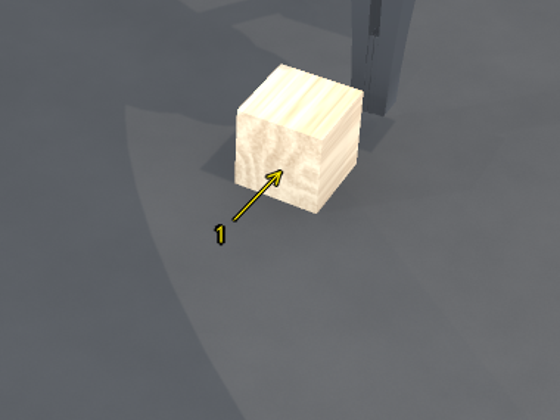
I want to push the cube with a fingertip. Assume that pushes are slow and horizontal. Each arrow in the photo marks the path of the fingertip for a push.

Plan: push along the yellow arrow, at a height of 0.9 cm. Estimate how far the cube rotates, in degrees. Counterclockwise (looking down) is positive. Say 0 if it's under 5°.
0
